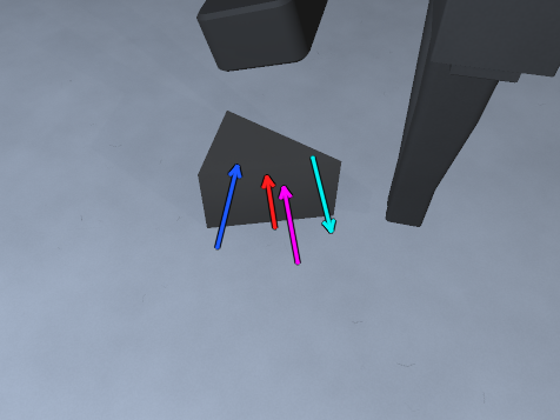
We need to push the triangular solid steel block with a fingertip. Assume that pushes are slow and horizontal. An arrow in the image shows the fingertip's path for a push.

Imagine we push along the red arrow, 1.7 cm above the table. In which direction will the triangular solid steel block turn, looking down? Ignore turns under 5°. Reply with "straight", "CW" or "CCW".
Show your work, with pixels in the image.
The push goes from [274, 227] to [266, 176].
In the image, it goes mostly up.
The center of mass is at [255, 176].
The push's line passes right of the center of mass.
Pushing up, right of the center of mass, turns it counterclockwise.
Answer: CCW
